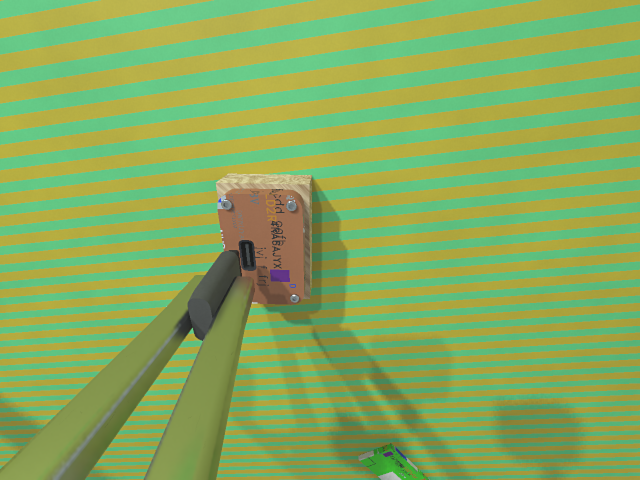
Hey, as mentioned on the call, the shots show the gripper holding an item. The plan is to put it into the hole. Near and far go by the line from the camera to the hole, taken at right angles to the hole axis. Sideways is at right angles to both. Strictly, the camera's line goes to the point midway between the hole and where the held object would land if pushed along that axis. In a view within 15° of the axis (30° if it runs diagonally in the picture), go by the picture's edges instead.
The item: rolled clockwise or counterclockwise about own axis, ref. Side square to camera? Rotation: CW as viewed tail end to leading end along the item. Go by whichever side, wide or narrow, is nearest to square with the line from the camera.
Counterclockwise

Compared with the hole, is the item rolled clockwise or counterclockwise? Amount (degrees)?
0°

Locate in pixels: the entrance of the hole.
[247, 255]

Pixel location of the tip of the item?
[235, 263]

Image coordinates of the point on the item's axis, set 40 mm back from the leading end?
[204, 316]

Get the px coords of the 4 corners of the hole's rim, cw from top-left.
[240, 241], [251, 242], [254, 269], [243, 268]

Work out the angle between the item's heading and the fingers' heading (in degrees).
0°

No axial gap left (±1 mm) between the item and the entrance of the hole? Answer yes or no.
No

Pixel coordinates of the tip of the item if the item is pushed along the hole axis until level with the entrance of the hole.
[241, 252]
